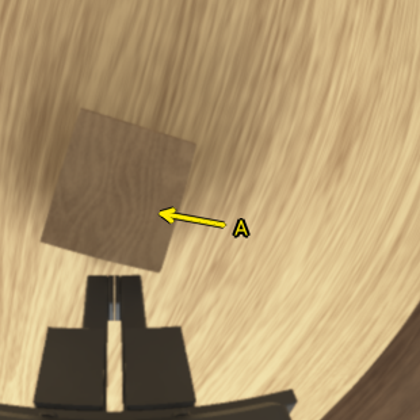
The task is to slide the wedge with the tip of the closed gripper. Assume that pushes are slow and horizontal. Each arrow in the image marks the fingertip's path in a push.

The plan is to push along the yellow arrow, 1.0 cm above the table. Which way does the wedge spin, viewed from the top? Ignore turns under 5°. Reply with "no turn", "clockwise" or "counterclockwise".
no turn

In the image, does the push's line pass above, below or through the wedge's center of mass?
Through it

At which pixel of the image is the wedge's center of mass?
(115, 201)

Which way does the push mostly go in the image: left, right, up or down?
left

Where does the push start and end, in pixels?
From (223, 224) to (161, 213)
